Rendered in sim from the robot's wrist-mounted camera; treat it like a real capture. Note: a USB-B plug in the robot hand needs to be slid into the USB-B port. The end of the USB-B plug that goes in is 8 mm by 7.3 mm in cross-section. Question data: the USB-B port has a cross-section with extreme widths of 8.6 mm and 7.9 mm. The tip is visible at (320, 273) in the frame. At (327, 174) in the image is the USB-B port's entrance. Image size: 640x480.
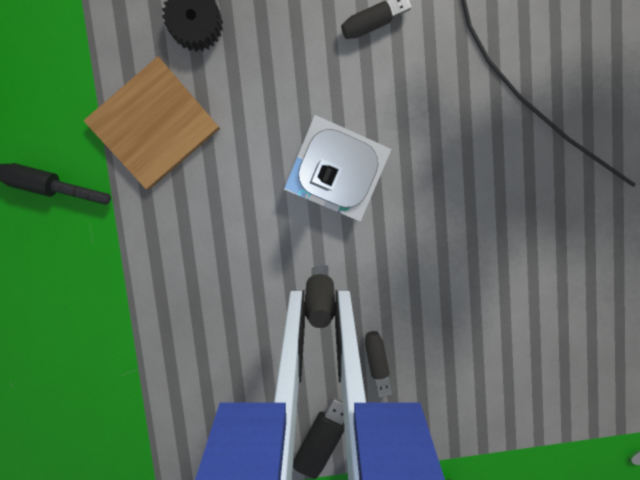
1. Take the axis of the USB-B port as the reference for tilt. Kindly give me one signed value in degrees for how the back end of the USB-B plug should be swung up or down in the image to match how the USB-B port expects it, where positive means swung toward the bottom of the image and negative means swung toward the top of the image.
-14°

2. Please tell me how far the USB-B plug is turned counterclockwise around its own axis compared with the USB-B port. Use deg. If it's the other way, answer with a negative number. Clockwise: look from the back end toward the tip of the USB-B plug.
+23

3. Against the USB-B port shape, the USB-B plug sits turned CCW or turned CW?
CCW

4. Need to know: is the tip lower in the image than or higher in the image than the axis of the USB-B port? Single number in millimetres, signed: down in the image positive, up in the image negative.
+44.0

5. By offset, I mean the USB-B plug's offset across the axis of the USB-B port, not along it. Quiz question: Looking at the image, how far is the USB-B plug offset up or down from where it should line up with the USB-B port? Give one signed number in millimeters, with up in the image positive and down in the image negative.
-44.0 mm

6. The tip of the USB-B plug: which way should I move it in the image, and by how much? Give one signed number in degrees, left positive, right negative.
4°

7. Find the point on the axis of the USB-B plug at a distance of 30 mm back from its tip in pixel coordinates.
(320, 307)

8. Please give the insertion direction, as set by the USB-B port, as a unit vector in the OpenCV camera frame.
[-0.07, -0.11, 0.99]

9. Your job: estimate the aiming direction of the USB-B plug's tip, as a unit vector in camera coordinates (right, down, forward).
[0.00, -0.35, 0.94]

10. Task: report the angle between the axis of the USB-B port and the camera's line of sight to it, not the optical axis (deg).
6 deg

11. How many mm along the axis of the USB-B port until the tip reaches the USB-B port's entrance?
Can't tell exactly when looking along the axis: about 7 to 27 mm. A look from the side would help.

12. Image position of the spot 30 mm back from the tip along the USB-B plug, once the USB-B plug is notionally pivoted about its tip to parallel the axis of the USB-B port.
(325, 288)

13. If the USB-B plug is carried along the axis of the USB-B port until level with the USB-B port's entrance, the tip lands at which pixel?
(318, 268)

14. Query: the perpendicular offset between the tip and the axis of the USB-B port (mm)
44.2 mm
